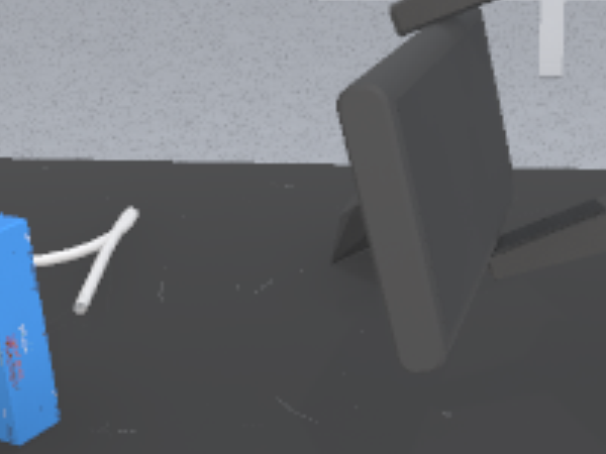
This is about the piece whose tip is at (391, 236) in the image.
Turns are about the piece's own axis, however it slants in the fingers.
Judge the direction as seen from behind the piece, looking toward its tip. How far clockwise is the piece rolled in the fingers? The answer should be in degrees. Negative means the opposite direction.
-8.5
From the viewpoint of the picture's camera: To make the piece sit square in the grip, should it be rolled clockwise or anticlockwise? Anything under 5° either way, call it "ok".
anticlockwise
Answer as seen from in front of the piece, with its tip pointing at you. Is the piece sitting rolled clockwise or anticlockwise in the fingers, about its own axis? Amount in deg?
8.5° clockwise
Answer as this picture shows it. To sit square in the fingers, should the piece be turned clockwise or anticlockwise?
anticlockwise
